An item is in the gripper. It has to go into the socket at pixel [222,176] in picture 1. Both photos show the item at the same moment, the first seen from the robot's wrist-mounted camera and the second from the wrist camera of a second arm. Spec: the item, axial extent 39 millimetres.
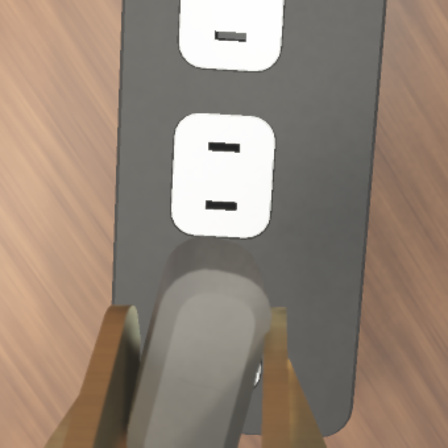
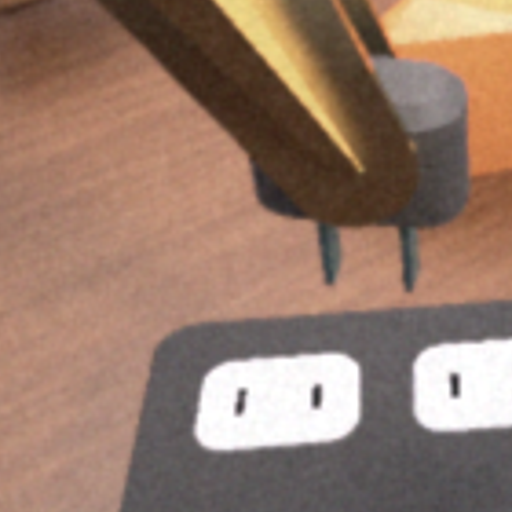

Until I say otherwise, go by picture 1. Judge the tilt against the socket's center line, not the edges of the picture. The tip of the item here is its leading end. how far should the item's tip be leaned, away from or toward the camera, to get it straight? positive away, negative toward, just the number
-3°

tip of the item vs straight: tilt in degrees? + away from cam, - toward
+3°

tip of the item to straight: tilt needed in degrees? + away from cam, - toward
-3°

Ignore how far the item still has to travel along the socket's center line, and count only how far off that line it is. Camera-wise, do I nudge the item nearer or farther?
nearer

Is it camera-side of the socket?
No.

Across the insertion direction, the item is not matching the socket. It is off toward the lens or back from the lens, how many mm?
Back from the lens, 18.2 mm.

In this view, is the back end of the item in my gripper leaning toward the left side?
No

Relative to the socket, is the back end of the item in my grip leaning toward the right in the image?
Yes

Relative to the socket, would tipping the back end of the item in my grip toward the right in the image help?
No

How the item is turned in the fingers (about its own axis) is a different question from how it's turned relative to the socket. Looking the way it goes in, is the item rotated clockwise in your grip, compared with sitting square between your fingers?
Yes

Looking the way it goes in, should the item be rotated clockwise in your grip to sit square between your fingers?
No

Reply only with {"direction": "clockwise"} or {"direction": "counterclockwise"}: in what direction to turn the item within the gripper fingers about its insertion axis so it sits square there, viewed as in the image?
{"direction": "counterclockwise"}

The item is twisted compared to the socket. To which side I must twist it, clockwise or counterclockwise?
Counterclockwise

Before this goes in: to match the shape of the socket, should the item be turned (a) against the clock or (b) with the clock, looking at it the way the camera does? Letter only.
a
